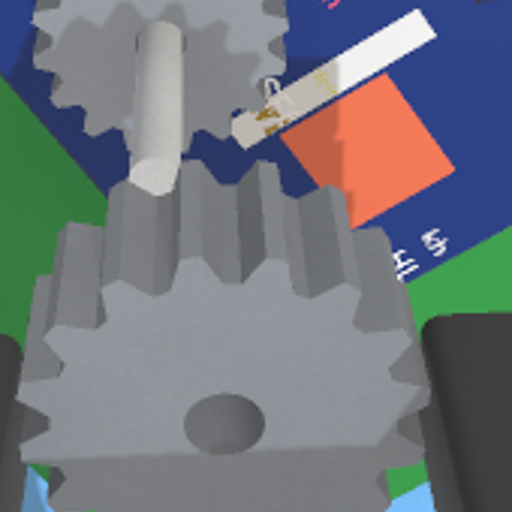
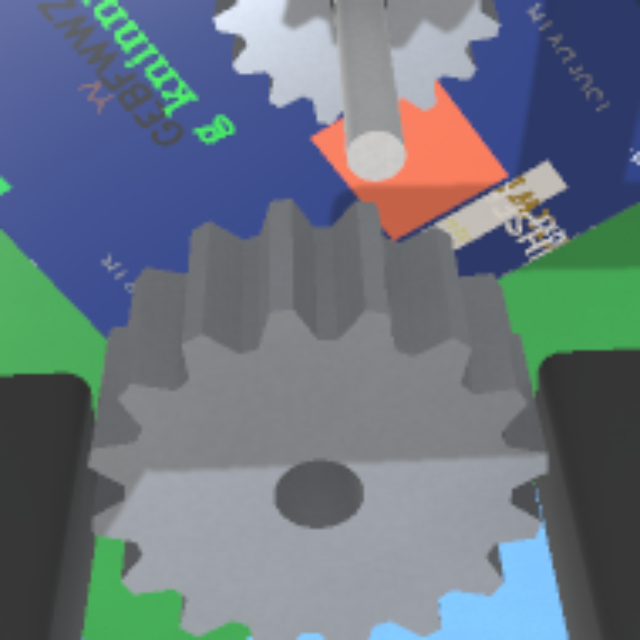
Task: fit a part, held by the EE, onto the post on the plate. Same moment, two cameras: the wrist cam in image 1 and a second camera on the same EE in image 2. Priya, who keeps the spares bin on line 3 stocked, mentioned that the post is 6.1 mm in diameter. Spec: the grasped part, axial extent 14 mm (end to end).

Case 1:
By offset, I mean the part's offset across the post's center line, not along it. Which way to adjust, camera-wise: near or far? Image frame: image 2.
Near.
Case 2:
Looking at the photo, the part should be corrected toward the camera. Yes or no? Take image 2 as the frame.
Yes
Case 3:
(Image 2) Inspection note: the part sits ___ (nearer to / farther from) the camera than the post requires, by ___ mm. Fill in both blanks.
Farther from, 3 mm
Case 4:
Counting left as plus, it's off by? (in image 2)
7 mm
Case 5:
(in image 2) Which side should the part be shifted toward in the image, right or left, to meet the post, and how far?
Right, 7 mm
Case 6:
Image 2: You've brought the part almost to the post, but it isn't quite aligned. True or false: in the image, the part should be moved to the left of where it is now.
False
